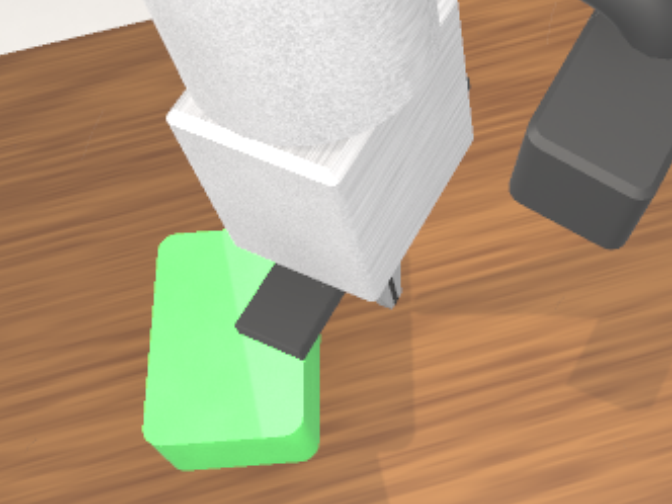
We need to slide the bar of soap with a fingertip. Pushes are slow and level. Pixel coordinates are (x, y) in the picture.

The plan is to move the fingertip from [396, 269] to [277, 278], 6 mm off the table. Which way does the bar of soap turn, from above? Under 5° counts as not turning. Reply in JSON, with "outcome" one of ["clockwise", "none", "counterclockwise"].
{"outcome": "counterclockwise"}
